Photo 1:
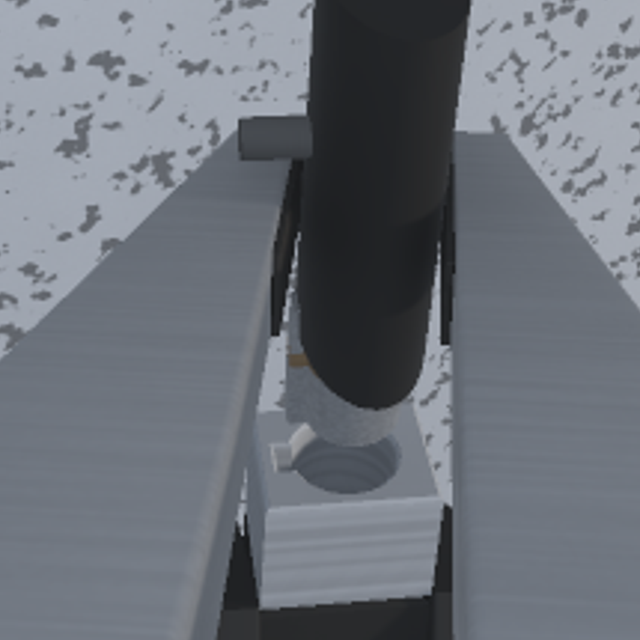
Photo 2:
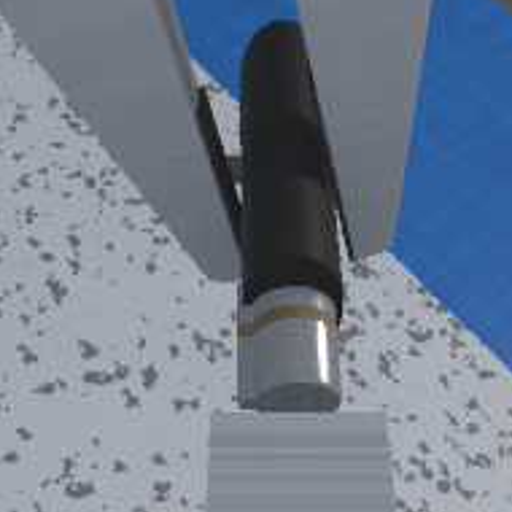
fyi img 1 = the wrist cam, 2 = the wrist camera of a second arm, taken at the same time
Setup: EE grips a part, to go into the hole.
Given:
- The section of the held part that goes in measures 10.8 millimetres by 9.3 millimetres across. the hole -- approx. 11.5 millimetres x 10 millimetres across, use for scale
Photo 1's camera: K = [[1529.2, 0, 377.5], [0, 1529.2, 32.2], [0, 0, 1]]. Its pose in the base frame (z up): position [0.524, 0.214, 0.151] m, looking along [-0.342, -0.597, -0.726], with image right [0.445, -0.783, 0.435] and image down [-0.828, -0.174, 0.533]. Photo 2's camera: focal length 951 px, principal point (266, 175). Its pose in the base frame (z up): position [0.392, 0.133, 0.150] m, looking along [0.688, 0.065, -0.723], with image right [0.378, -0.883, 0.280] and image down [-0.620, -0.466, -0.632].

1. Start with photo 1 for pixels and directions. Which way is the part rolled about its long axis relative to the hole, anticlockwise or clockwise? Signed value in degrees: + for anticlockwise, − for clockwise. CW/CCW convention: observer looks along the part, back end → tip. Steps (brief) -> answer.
Across its tip, its midline runs from (295, 413) to (404, 405)
Matched to the hole, that would run from (295, 413) to (404, 405)
So it's rolled about 0°
Answer: 0
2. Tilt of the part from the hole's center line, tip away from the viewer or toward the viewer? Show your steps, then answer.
Tip at (350, 409)
30 mm back along its center line: (375, 156)
If it were straight, that would be at (376, 132)
The difference has a component of 21.8 px toward the viewer
At about 6.25 px/mm, that's 21.8 / 6.25 = 3.5 mm
Its back end leans asin(3.5 / 30) = 7° that way, so its tip points away from the viewer
Answer: Away
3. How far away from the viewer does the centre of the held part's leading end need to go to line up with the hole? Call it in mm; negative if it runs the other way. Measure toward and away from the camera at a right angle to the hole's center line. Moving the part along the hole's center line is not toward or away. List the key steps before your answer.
Photo 1: tip at (350, 409), hole at (344, 452)
Photo 2: tip at (297, 403), hole at (296, 448)
Let g be the gap along the axis, d the offset away from photo 1's camera, and s the offset to the right in photo 1
s ≈ 0.2 mm
In photo 1 it looks 3.9 mm out along the axis: 0.74 g + 0.67 d = 3.9
In photo 2 it looks 4.4 mm out along the axis: 0.85 g - 0.51 d + 0.1 s = 4.4
Solving: g = 5.2 mm, d = 0.1 mm
Answer: -0.1
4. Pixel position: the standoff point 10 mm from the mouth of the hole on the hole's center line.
(352, 369)
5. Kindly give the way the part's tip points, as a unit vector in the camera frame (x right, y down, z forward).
[-0.08, 0.83, 0.55]
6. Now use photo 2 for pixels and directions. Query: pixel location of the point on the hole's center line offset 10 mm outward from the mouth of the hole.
(294, 365)
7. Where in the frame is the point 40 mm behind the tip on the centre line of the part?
(283, 124)
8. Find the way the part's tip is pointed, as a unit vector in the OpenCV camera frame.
[0.02, 0.75, -0.66]
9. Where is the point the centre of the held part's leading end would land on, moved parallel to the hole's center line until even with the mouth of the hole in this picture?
(298, 448)
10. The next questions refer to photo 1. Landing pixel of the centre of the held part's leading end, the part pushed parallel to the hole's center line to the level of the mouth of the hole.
(346, 452)
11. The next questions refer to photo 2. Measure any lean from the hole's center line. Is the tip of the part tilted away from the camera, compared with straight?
Yes
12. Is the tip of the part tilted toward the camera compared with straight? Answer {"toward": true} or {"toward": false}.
{"toward": false}
